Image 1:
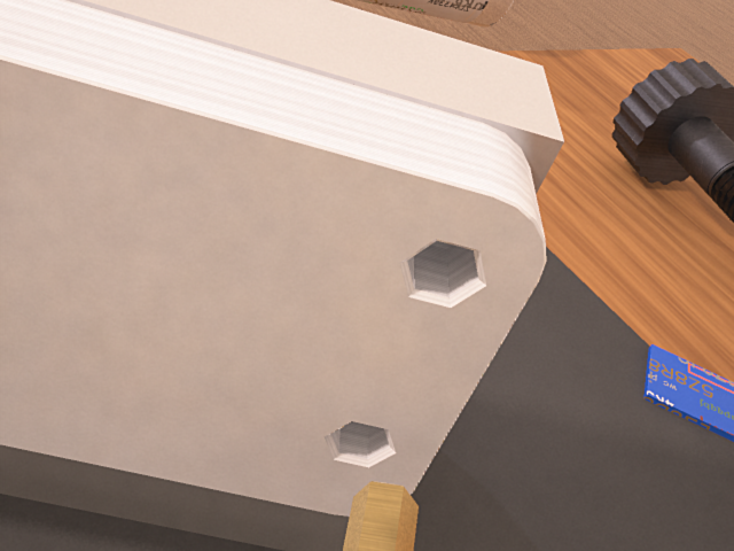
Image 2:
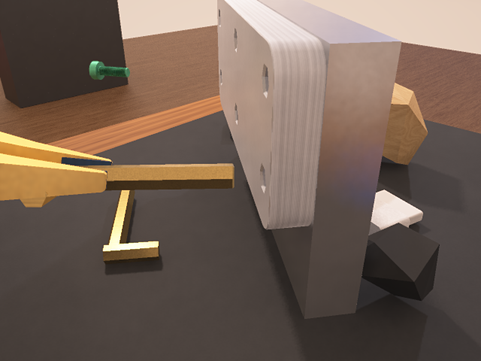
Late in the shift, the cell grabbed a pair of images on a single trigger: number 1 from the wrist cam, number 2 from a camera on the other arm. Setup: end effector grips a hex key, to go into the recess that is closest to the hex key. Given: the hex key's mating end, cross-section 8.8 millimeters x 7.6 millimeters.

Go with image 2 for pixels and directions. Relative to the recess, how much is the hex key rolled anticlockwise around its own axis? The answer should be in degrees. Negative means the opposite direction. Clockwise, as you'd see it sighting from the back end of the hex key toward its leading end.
16
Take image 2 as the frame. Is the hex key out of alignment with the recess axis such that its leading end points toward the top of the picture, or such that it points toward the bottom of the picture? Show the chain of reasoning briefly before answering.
Leading end at (234, 175)
30 mm back along its center line: (144, 177)
If it were straight, that would be at (143, 182)
The difference has a component of 5.4 px toward the top of the picture
At about 3.03 px/mm, that's 5.4 / 3.03 = 1.8 mm
Its back end leans asin(1.8 / 30) = 3° that way, so its leading end points toward the bottom of the picture
Final answer: Down
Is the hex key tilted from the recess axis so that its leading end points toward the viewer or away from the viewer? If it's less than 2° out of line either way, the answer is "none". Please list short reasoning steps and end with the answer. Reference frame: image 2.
If it were straight, the hex key would be seen about 83° from end-on
It's seen about 89° from end-on
Its back end leans 89 - 83 = 6° away from the viewer, so its leading end points toward the viewer
Final answer: Toward
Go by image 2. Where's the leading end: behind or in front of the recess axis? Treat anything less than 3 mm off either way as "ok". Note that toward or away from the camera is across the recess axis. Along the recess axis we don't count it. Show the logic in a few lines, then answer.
Image 2: leading end at (234, 175), recess at (262, 178)
Image 1: leading end at (386, 498), recess at (360, 445)
Let g be the gap along the axis, d the offset away from image 2's camera, and s the offset downward in image 2
s ≈ -1.5 mm
In image 2 it looks 9.6 mm out along the axis: 0.98 g + 0.18 d = 9.6
In image 1 it looks 3.8 mm across the axis (right is positive): -0.97 d + 0.24 s = 3.8
Solving: g = 10.6 mm, d = -4.3 mm
Final answer: In front
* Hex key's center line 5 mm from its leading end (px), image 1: (381, 530)
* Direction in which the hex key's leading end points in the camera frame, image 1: [0.16, -0.62, 0.77]
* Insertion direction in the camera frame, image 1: [0.05, -0.65, 0.76]
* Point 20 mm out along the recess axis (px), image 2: (205, 182)
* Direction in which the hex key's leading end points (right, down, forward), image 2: [1.00, -0.02, 0.03]
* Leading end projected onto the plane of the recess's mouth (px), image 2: (264, 173)
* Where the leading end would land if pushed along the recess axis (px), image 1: (387, 435)
